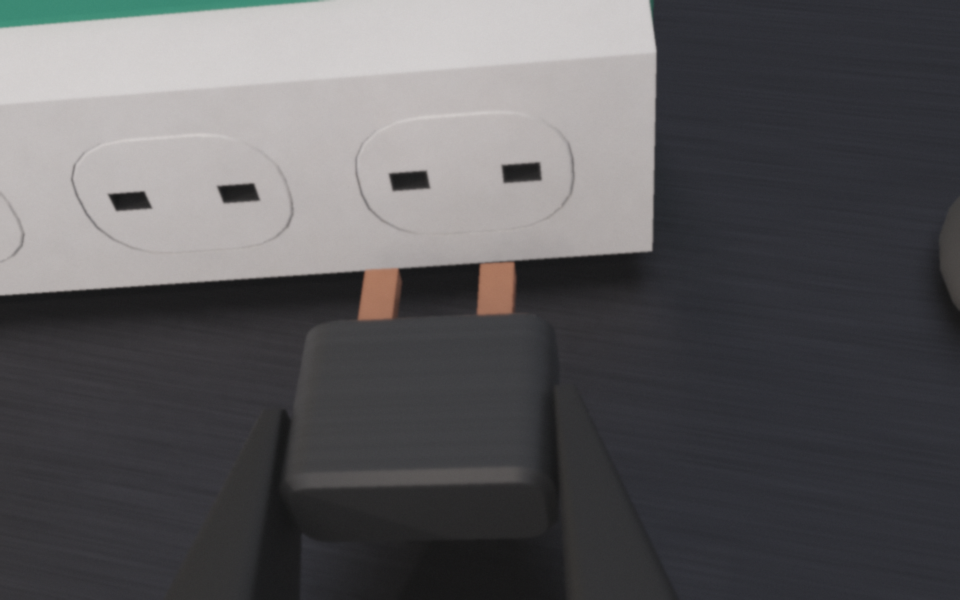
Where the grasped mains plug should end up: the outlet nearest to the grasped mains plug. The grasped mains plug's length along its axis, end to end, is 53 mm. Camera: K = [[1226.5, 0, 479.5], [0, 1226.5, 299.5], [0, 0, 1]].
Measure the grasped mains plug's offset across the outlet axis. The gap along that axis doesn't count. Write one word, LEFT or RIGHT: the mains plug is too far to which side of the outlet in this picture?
LEFT
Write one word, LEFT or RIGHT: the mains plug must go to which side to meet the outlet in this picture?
RIGHT
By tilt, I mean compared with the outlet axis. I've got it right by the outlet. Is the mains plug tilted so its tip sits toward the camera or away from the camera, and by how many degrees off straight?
Tip away from the camera, 4°
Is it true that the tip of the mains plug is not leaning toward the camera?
Yes
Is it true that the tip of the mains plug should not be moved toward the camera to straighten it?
No
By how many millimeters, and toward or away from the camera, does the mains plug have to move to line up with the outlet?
6.4 mm toward the camera.
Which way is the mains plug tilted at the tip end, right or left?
Right
